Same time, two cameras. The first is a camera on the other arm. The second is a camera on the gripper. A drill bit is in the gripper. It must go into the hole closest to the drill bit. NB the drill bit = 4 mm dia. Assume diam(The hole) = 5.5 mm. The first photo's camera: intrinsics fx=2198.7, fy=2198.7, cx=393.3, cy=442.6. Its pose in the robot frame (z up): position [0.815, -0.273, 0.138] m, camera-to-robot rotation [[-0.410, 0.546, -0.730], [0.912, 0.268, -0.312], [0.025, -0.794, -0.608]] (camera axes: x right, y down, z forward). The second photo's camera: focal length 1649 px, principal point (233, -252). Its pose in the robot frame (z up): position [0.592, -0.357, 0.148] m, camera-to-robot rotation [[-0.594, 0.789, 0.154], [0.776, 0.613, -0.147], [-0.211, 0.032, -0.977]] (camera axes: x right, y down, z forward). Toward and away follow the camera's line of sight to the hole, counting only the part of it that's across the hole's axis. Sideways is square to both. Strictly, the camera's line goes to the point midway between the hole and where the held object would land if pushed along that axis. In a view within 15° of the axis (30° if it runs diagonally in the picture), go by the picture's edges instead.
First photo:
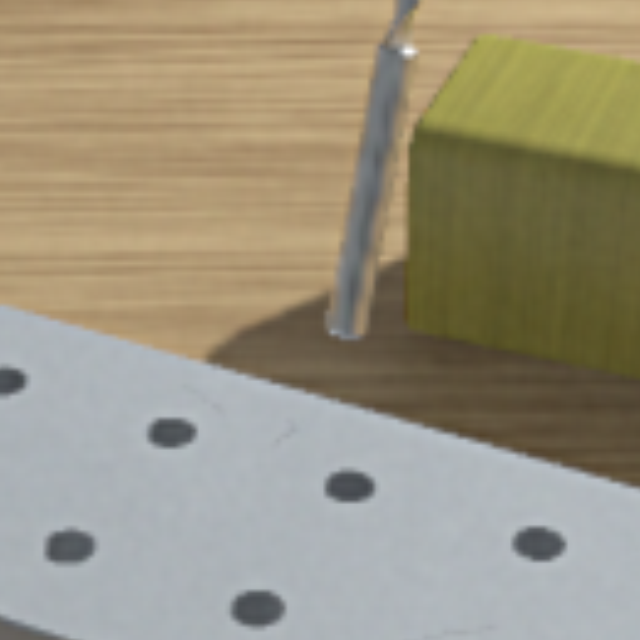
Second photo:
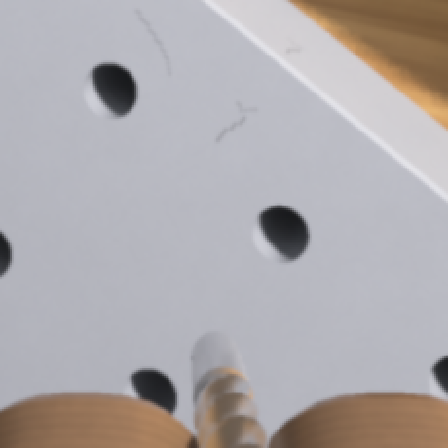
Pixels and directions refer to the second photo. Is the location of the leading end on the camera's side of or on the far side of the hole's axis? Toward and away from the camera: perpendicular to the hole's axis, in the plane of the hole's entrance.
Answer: far side
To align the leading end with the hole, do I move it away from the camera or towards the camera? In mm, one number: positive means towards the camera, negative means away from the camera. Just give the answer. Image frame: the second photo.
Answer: 3.5
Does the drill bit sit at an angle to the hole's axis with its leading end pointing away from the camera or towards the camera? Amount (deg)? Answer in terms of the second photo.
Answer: 21° away
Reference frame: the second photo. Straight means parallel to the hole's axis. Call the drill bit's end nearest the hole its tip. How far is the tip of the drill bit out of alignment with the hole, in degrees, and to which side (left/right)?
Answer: 4 degrees, left
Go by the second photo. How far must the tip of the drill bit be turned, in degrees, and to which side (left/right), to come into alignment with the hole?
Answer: 4 degrees, right
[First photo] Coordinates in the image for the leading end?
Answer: (345, 332)
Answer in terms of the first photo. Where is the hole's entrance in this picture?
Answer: (349, 486)
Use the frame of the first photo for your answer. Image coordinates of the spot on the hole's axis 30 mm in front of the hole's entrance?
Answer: (353, 244)
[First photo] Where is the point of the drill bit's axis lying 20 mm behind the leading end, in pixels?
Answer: (381, 132)
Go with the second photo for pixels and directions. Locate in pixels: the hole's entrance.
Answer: (280, 234)
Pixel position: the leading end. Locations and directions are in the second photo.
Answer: (215, 356)
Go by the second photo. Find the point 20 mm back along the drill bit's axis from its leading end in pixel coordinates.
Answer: (220, 384)
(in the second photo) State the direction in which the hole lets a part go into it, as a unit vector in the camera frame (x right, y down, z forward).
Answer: [0.21, -0.03, 0.98]
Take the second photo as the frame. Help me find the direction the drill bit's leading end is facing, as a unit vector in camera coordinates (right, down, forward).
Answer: [-0.03, 0.26, 0.97]
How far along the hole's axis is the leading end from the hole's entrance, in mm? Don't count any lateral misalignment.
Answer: 22.0 mm
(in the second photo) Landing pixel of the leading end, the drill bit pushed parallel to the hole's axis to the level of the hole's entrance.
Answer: (266, 266)
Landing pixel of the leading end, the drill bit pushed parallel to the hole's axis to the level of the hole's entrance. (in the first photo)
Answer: (342, 507)
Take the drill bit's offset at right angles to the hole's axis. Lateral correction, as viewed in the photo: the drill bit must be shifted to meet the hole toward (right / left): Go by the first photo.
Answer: Right
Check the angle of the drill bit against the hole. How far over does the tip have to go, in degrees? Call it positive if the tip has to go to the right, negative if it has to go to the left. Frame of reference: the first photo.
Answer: +9°
